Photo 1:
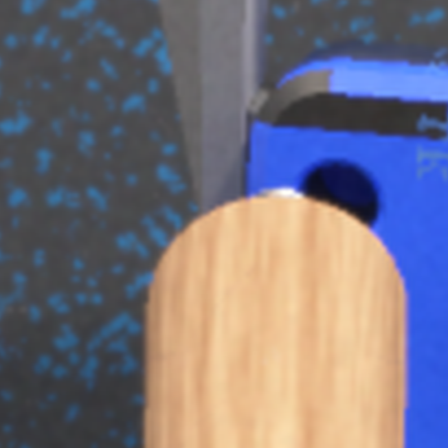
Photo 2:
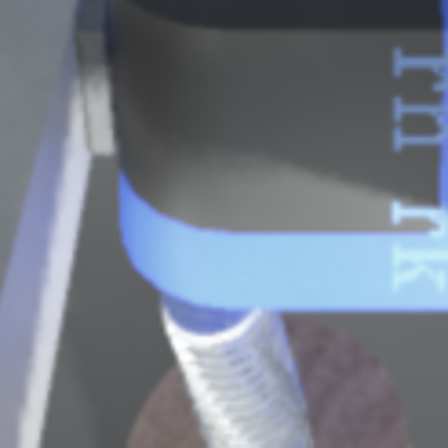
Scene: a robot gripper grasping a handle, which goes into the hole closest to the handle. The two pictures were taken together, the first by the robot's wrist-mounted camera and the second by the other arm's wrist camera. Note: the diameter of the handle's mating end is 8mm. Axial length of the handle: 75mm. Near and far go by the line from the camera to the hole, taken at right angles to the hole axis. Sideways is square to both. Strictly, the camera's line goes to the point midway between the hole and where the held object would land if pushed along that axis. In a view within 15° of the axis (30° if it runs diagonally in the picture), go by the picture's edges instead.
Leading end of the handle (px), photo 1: (278, 224)
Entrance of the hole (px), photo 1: (336, 206)
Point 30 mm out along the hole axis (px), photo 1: (289, 288)
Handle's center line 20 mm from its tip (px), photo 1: (277, 318)
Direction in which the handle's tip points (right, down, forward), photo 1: [0.01, -0.43, 0.90]
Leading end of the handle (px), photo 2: (214, 288)
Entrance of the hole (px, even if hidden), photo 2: (272, 177)
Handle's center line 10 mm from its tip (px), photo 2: (241, 375)
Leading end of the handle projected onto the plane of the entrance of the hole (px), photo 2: (210, 178)
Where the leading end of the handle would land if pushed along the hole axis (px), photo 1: (294, 201)
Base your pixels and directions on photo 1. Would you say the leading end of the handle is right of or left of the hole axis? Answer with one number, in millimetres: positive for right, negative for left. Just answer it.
-3.9
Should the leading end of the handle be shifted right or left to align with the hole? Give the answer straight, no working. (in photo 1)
Right
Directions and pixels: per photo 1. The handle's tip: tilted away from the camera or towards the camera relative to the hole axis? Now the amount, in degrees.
4° towards
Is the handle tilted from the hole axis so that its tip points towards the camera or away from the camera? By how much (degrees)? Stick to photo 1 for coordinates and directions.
4° towards
